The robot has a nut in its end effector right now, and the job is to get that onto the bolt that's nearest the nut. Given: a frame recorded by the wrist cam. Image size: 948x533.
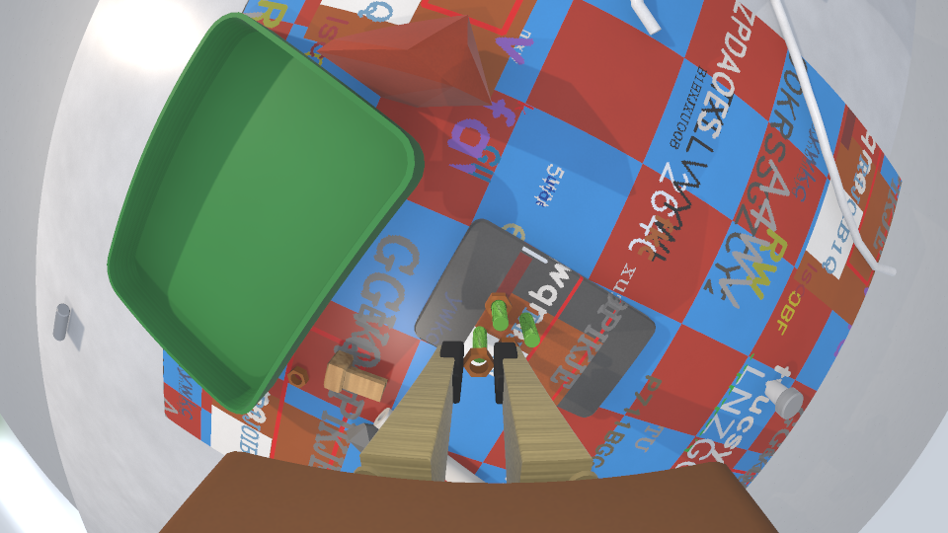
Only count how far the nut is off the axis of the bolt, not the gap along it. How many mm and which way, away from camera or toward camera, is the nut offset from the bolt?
0.7 mm toward the camera.
